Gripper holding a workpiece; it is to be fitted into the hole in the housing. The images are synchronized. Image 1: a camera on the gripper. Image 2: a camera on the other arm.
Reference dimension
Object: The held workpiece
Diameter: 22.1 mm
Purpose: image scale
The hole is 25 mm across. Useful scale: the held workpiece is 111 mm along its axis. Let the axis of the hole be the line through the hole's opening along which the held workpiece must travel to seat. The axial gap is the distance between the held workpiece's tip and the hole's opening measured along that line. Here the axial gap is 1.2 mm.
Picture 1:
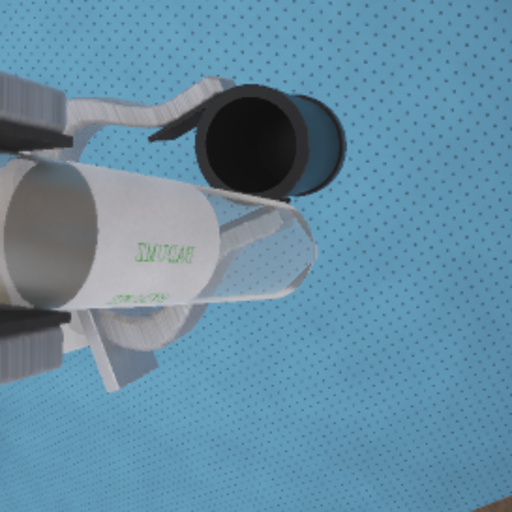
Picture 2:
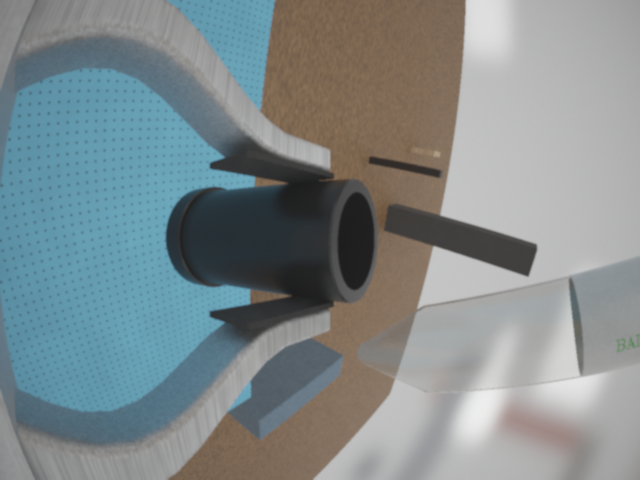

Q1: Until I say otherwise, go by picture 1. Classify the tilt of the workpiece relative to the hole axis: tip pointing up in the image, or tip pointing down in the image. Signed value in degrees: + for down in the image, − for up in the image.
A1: +14

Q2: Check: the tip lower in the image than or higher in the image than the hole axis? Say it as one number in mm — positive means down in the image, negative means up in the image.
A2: +30

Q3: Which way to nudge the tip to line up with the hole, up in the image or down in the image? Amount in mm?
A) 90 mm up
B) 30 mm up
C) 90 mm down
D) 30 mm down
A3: B

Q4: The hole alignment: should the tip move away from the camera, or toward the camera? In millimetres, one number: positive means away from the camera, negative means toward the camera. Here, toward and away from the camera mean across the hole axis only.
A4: +7

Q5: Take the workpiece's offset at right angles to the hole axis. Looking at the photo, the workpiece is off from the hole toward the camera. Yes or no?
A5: Yes

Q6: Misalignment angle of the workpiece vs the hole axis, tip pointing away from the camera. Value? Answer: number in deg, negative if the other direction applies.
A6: -12

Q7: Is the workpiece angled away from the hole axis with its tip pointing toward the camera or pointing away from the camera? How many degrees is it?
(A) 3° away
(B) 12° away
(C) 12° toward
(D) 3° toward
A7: C
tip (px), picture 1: (308, 252)
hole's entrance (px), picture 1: (250, 145)
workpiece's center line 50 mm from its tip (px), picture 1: (187, 244)
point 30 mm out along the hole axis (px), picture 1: (208, 145)
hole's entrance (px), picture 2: (358, 241)
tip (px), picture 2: (363, 353)
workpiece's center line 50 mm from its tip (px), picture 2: (553, 331)
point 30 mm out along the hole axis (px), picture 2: (479, 244)
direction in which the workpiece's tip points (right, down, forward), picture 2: [-0.76, 0.24, 0.61]
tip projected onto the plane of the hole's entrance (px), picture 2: (358, 352)
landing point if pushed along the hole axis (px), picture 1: (309, 251)

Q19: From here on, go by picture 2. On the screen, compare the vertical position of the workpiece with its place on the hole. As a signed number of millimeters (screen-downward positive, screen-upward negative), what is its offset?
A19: +30 mm

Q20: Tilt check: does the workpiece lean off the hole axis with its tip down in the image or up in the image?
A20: down

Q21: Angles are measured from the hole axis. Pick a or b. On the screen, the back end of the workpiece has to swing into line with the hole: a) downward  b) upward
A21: a
